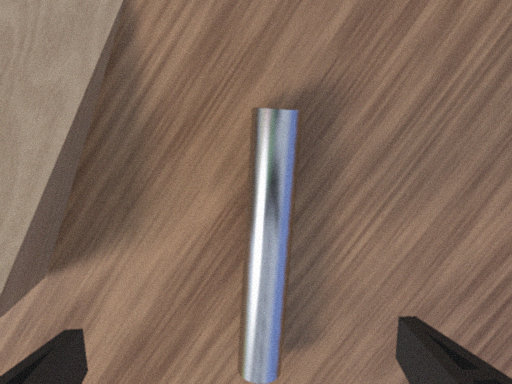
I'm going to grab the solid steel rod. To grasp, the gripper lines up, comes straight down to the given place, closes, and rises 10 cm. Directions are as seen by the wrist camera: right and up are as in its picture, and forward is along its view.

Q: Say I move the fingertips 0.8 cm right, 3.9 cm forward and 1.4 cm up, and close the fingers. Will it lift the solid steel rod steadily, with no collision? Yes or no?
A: No
